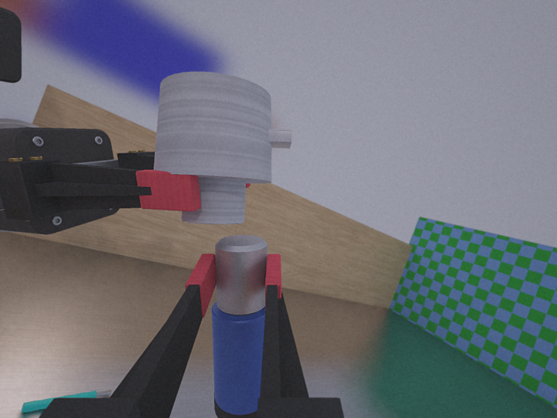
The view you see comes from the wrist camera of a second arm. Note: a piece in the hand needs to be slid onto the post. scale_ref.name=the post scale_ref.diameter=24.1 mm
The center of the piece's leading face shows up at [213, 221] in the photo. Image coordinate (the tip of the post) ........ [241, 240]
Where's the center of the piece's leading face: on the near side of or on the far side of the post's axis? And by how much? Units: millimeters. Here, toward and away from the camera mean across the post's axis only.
far side, 6 mm
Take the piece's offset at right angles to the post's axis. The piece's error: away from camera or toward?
Away from the camera.
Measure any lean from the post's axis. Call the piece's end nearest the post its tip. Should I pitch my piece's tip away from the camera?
Yes.
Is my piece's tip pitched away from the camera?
No.
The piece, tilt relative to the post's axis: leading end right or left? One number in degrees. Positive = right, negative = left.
-3
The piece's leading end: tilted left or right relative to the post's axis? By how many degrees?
left, 3 deg
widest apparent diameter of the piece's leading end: 63 px
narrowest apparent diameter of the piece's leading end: 6 px
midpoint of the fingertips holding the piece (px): [226, 180]
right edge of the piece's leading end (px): [244, 222]
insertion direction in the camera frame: [-0.01, 0.99, 0.15]
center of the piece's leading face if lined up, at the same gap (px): [241, 222]
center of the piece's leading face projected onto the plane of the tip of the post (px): [214, 237]
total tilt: 7 deg
